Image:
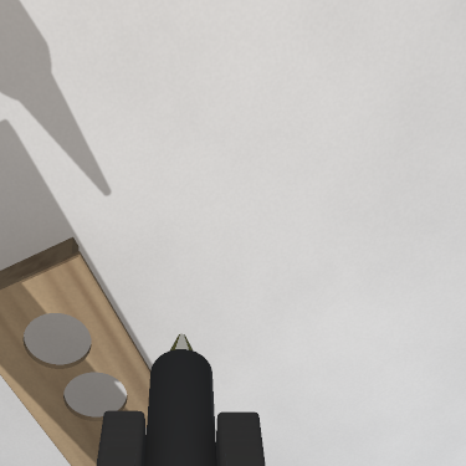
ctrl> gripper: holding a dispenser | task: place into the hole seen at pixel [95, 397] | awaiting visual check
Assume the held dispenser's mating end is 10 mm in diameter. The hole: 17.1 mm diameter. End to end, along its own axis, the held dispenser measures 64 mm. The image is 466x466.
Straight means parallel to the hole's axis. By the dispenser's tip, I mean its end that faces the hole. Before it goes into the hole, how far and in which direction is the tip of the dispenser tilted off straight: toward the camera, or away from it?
3° away from the camera
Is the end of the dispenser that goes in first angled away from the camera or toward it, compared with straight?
away
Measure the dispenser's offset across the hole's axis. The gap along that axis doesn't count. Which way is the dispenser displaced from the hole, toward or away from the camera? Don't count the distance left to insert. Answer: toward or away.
toward
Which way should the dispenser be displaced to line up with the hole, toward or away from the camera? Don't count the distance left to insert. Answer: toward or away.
away
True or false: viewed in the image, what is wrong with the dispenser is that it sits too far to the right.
True
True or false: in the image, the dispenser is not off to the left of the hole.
True
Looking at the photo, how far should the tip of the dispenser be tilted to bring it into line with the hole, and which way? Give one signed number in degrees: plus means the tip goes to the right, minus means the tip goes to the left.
-4°
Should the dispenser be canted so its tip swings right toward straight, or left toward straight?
Left
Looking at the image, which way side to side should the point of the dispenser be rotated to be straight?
Left
